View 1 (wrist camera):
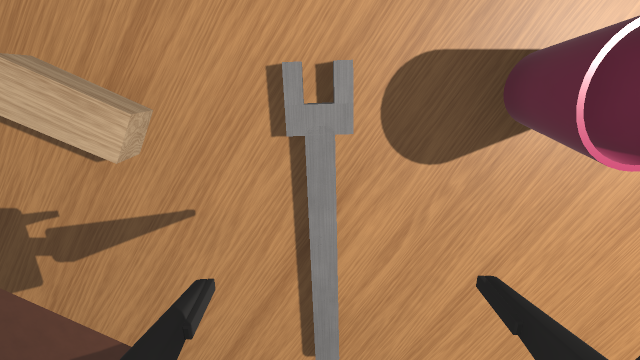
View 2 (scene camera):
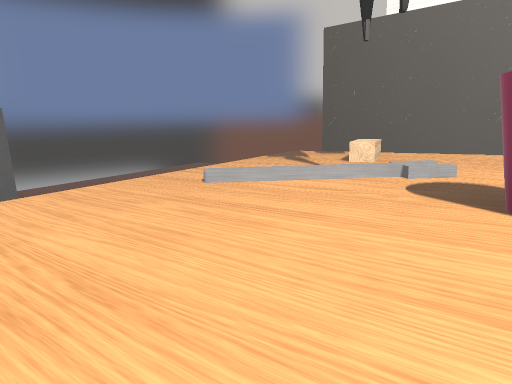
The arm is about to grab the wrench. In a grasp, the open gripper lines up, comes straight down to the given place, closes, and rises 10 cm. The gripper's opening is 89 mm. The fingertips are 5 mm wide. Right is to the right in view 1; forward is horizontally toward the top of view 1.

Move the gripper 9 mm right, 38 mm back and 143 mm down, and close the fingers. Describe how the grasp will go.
It's held firmly, and lifts cleanly.

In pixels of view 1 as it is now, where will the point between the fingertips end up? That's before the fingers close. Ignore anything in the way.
(339, 213)

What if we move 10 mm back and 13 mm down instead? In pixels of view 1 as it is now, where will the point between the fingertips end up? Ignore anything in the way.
(342, 283)

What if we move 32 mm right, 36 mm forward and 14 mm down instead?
(436, 168)

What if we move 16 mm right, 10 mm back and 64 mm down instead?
(364, 226)

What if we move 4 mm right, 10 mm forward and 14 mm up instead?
(365, 282)
